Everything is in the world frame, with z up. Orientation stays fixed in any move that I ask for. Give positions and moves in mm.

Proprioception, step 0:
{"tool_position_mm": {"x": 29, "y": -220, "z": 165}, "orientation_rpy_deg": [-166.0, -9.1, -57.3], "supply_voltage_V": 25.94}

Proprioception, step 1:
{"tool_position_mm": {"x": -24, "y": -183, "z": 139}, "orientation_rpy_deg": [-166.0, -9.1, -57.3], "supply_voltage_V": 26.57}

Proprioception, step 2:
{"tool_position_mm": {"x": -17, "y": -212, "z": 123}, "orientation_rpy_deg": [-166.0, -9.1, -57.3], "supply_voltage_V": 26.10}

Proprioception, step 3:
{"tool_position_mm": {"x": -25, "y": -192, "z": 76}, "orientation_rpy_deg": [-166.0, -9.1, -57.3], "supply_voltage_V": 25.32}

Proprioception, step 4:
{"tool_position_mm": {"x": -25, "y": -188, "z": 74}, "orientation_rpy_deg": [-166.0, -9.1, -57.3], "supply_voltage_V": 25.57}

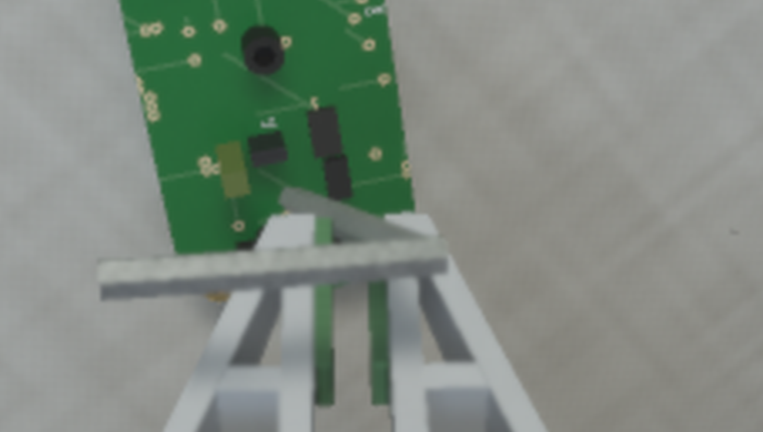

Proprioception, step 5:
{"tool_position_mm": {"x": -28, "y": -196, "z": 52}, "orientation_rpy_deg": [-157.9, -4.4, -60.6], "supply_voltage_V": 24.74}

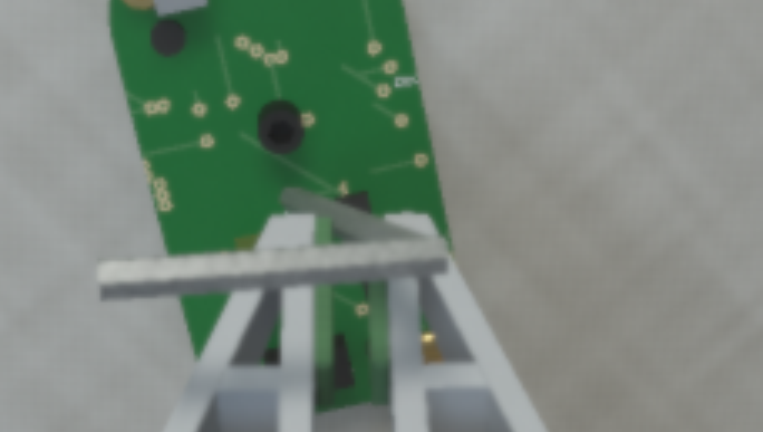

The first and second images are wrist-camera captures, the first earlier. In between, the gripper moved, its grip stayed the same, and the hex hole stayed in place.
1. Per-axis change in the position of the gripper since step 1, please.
{"x": -4, "y": -13, "z": -87}
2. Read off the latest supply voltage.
24.74 V
